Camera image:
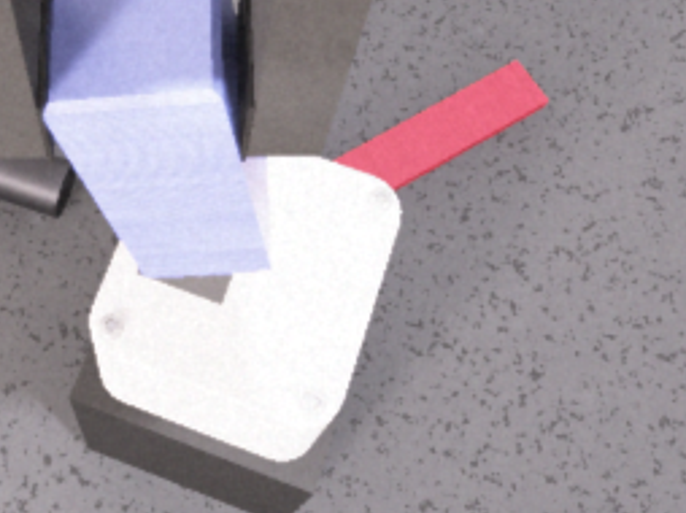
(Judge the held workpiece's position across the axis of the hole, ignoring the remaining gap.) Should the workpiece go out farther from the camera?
Yes
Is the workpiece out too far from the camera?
No
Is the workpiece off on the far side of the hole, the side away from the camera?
No
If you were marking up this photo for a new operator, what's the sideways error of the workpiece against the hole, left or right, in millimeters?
Right, 1.9 mm
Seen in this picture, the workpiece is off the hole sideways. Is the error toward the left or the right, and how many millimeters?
Toward the right, 1.9 mm
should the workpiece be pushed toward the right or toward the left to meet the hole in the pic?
toward the left
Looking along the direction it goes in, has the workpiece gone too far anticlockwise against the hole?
Yes
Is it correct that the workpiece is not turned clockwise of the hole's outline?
Yes
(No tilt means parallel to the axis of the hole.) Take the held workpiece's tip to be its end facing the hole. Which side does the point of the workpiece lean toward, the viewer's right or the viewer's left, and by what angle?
The viewer's right, 10°
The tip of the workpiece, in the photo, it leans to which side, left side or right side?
right
